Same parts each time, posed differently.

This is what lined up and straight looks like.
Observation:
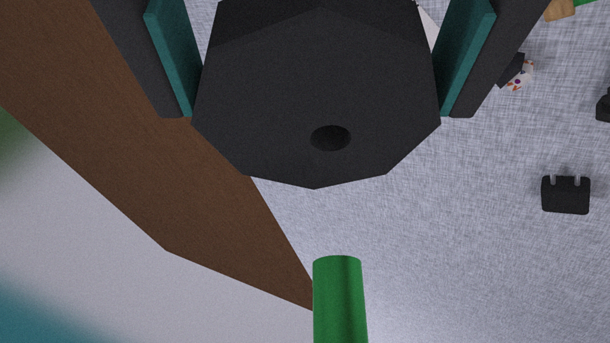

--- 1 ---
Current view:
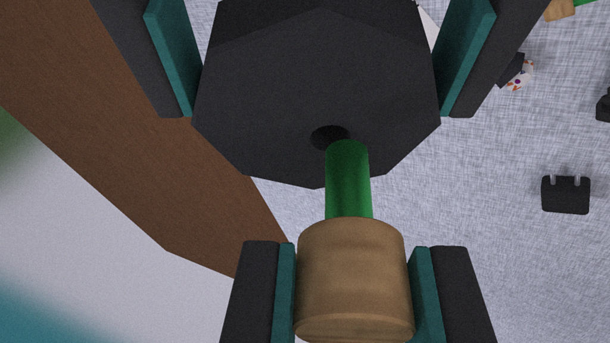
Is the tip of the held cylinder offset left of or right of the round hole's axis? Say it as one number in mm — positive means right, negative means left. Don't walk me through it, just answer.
3.4

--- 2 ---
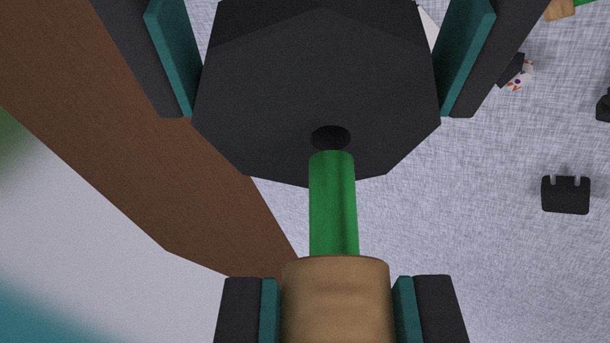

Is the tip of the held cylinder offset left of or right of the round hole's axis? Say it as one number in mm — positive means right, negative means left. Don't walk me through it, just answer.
-0.1

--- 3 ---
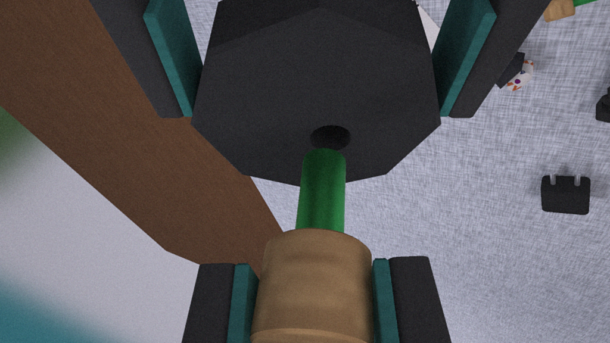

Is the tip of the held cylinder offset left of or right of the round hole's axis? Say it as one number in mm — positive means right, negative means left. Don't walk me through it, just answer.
-1.6

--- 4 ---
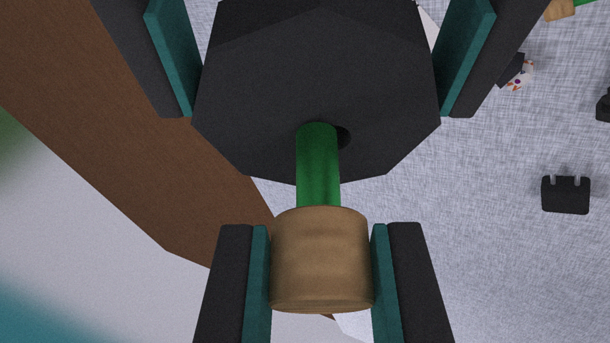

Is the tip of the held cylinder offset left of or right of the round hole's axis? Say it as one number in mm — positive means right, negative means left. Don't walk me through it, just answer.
-3.2

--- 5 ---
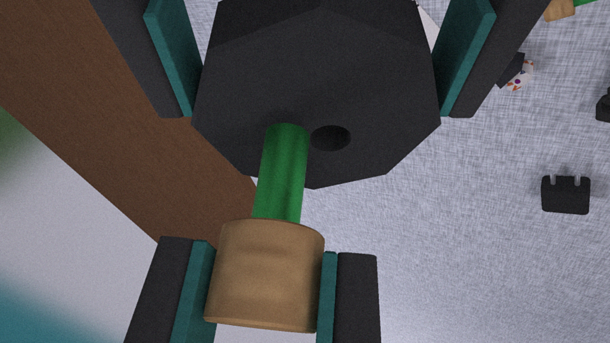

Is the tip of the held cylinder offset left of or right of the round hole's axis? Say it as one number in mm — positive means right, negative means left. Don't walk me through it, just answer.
-9.4

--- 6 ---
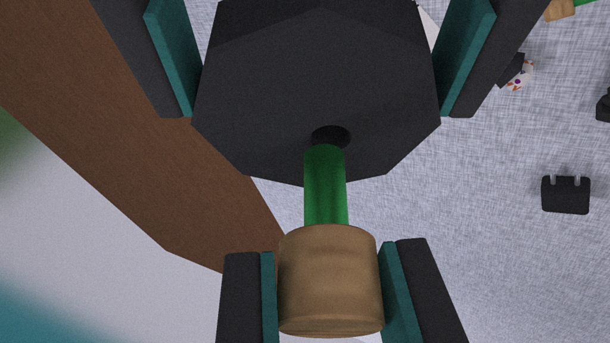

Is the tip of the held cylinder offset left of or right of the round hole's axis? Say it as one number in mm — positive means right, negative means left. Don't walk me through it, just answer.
-1.7

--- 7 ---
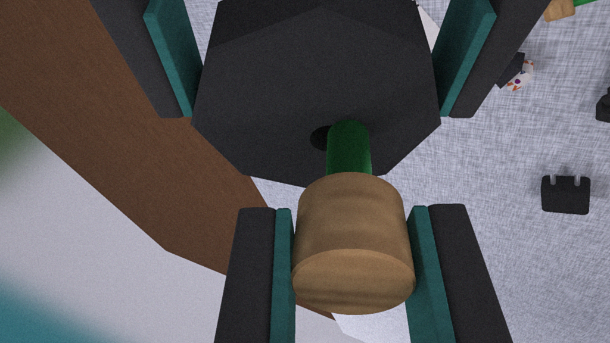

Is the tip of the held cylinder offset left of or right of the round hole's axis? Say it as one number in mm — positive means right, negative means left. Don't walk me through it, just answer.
4.0
